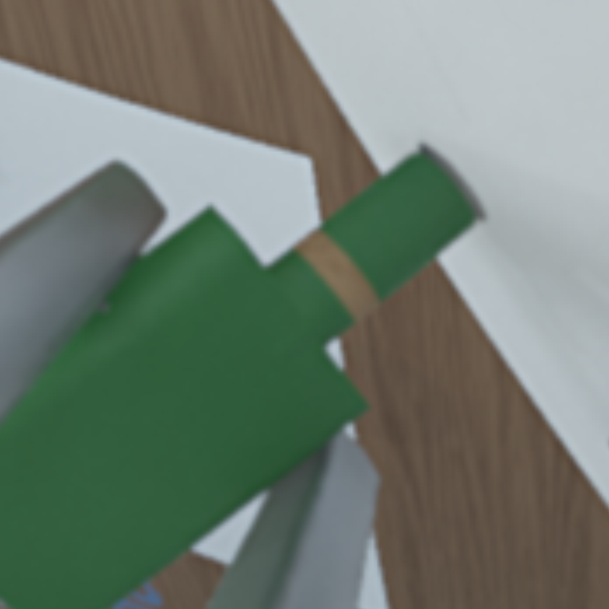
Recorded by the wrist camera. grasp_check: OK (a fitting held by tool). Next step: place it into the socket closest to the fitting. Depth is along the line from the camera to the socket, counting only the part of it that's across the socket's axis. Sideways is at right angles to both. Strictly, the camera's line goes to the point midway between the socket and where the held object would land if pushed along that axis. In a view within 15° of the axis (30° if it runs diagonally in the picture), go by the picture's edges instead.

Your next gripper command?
It's lined up and straight, so guide it straight in.
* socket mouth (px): (451, 182)
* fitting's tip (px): (445, 187)
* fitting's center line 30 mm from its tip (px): (110, 447)
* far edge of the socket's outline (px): (442, 189)
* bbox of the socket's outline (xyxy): [417, 143, 486, 221]
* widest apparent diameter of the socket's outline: 101 px
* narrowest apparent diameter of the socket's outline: 23 px
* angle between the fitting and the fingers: 56.3°
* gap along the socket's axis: 1 mm
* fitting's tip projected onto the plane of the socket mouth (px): (451, 182)
